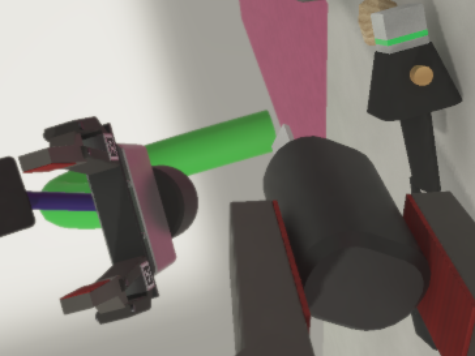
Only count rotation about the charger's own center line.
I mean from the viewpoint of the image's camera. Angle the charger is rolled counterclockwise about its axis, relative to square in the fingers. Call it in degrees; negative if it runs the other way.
-23.7
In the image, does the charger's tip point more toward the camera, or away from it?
Away
